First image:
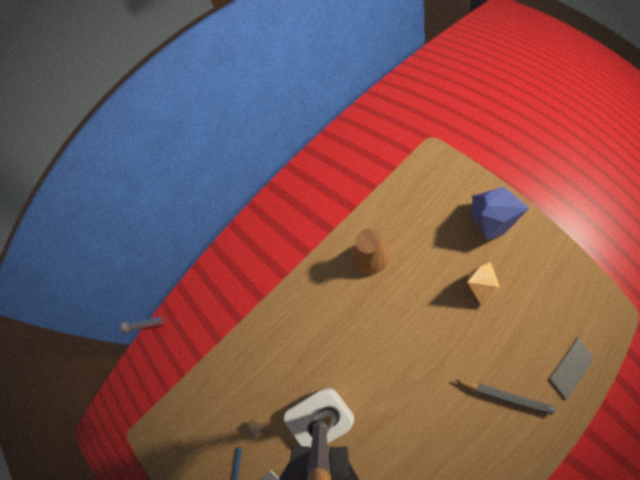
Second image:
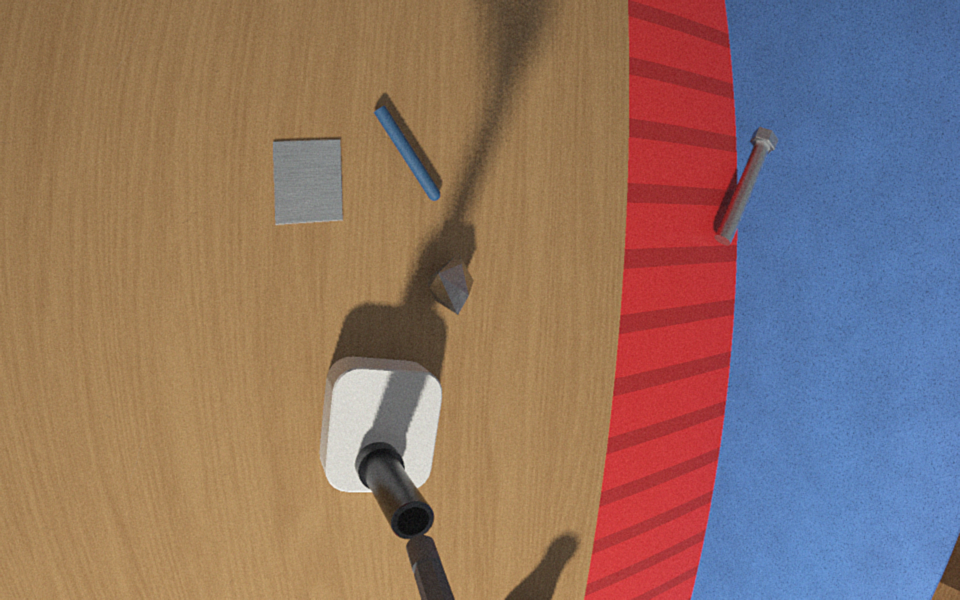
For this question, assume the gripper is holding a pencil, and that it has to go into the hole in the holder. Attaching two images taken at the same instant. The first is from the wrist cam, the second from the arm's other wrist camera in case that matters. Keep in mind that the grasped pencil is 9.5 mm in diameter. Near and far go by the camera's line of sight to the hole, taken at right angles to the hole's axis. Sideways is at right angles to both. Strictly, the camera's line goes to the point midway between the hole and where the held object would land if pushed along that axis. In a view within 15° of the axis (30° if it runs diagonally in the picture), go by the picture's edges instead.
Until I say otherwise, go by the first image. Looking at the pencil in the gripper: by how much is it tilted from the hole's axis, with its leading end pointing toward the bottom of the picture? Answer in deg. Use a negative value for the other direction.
+4
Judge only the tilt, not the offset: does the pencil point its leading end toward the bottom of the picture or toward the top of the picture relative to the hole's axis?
down
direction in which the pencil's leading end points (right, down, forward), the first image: [0.00, 0.45, 0.89]
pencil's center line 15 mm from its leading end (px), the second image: (430, 576)
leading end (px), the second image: (419, 543)
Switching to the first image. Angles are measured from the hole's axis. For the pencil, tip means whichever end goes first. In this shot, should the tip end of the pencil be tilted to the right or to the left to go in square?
It should be tilted to the right.
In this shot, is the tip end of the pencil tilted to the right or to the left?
It's tilted to the left.
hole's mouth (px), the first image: (316, 429)
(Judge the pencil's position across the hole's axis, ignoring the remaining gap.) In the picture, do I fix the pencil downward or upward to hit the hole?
Fix it downward in the picture.
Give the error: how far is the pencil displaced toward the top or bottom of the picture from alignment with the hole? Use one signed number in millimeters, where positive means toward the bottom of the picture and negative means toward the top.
-3.6 mm
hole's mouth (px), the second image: (413, 521)
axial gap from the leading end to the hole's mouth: 5.7 mm
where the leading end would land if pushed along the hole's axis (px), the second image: (413, 534)
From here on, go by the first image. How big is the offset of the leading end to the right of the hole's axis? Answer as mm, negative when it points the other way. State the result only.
+3.7
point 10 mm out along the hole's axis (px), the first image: (313, 433)
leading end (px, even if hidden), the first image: (320, 427)
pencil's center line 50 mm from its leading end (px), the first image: (319, 446)
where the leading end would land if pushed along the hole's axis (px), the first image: (322, 425)
